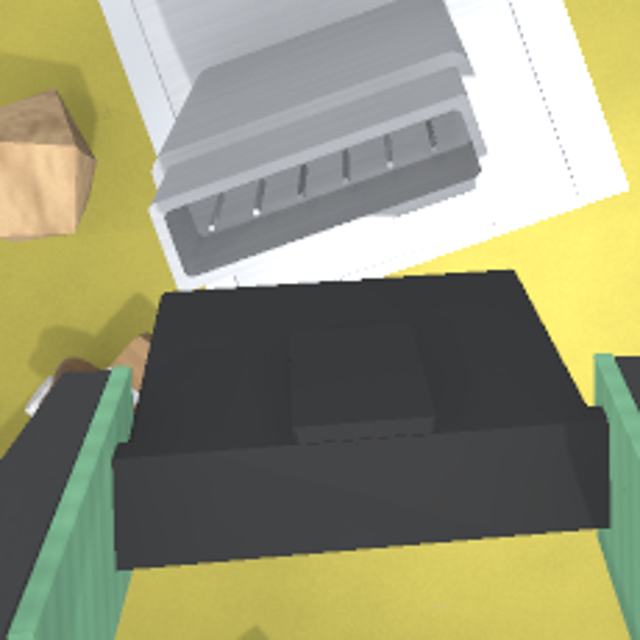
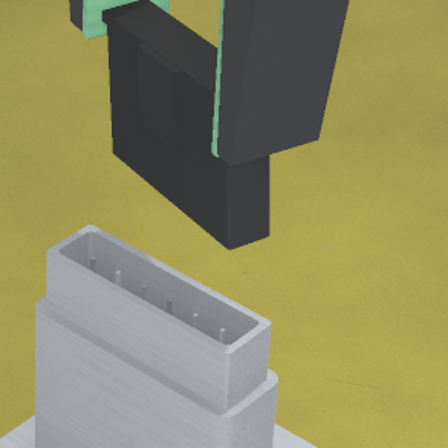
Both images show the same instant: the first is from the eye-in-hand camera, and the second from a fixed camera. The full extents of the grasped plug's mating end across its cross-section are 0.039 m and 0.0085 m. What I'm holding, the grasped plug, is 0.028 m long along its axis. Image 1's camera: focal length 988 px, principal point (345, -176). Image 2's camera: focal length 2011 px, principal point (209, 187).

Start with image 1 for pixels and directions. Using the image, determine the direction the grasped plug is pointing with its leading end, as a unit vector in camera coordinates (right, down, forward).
[-0.08, -0.01, 1.00]
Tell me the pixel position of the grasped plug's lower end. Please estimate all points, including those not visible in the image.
(341, 317)
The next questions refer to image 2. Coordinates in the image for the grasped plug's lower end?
(188, 193)
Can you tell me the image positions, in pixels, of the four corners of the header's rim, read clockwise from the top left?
(56, 251), (90, 230), (261, 322), (228, 346)
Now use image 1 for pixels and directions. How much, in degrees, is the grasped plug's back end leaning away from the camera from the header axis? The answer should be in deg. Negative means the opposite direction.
-2
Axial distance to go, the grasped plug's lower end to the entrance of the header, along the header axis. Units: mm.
16 mm
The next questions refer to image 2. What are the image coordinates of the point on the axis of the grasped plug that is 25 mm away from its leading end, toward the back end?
(185, 64)
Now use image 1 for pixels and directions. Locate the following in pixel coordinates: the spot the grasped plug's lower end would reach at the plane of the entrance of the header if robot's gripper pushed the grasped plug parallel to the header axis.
(342, 248)
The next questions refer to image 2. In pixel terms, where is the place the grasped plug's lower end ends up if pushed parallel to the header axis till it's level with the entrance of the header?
(184, 268)
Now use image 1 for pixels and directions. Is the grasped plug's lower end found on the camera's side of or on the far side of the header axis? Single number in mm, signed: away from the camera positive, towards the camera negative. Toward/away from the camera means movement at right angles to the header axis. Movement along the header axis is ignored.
7
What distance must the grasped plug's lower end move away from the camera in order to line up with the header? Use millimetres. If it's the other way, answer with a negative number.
-7
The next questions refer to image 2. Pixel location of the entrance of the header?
(156, 286)
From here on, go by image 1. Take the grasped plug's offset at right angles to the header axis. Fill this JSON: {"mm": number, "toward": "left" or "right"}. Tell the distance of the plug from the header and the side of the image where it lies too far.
{"mm": 3, "toward": "right"}
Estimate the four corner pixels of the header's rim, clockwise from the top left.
(162, 213), (459, 107), (483, 174), (186, 279)
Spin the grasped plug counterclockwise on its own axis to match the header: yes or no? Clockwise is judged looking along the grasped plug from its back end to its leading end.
Yes
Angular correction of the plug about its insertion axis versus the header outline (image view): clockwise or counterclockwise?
counterclockwise
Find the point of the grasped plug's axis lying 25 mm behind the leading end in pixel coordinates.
(363, 470)
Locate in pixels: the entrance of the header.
(322, 193)
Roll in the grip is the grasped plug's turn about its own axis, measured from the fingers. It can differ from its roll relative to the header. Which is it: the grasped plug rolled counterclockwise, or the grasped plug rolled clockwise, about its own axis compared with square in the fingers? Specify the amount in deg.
0°
